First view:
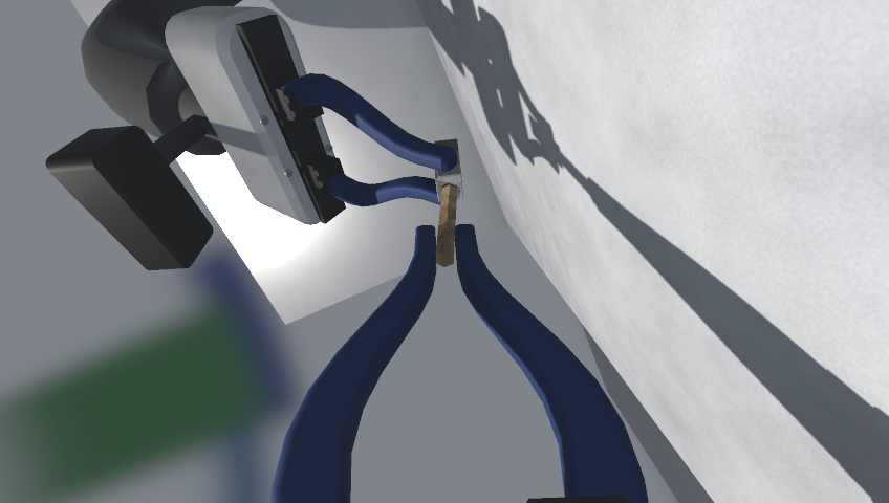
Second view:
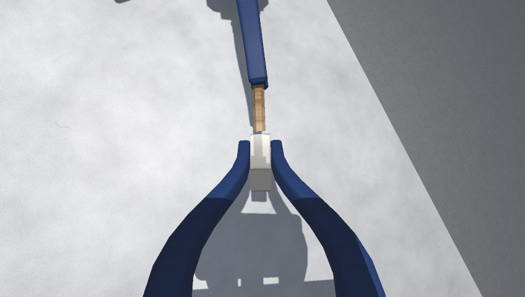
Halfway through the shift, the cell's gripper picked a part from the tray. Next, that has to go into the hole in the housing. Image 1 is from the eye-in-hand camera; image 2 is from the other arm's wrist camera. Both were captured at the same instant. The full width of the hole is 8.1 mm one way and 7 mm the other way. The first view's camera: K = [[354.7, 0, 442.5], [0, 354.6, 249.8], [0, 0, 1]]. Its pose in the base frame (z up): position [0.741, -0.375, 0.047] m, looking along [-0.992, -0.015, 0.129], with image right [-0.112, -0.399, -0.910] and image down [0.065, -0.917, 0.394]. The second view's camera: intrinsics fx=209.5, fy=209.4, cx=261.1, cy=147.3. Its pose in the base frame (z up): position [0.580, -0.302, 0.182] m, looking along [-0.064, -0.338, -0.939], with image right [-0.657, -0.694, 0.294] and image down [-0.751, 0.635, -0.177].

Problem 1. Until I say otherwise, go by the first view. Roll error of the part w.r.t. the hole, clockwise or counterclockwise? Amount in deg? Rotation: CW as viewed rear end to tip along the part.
Clockwise, 5.9°
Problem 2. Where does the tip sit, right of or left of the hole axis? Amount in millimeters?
Left, 0.1 mm
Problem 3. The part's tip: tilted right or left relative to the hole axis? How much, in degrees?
Right, 4.7°
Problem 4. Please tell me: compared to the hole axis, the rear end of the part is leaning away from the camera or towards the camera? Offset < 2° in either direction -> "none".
none
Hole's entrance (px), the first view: (449, 189)
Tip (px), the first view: (449, 191)
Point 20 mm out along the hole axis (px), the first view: (451, 216)
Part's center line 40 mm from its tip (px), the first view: (445, 252)
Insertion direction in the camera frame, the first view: [-0.03, -0.69, 0.72]
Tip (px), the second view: (259, 131)
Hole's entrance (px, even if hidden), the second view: (260, 134)
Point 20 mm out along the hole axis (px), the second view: (259, 104)
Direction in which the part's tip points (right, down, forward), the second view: [0.04, 1.00, 0.06]
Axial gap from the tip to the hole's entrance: 2.1 mm
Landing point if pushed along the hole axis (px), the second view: (259, 134)
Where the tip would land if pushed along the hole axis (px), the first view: (449, 189)
